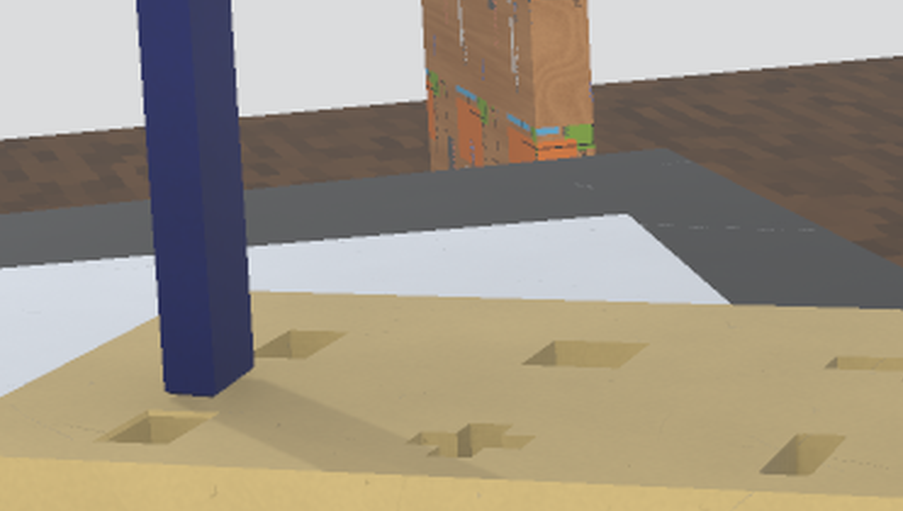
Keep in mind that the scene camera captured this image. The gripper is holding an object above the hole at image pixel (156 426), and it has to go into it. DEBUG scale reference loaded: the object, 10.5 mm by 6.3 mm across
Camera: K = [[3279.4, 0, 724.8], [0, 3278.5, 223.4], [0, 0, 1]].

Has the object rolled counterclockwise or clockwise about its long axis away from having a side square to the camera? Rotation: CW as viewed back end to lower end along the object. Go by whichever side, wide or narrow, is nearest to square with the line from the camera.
Clockwise
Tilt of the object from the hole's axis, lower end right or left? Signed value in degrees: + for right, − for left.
0
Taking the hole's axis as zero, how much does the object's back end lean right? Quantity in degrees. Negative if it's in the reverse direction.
0
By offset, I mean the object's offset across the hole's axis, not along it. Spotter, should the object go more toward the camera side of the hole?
Yes
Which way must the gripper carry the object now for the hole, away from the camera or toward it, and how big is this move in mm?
Toward the camera, 15.7 mm.
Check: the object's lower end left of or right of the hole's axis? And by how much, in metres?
0.0062 m right
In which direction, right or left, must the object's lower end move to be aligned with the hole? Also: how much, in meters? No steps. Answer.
0.0062 m left
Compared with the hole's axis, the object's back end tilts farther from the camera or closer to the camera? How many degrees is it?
4° closer
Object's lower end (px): (210, 383)
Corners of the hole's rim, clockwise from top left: (99, 440), (149, 411), (213, 413), (164, 443)
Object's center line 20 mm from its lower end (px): (198, 212)
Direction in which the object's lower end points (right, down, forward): [0.02, 0.96, 0.27]
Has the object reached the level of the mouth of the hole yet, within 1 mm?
Yes
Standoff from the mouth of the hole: 0.0005 m
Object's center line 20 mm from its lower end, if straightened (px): (197, 210)
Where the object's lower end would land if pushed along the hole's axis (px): (210, 387)
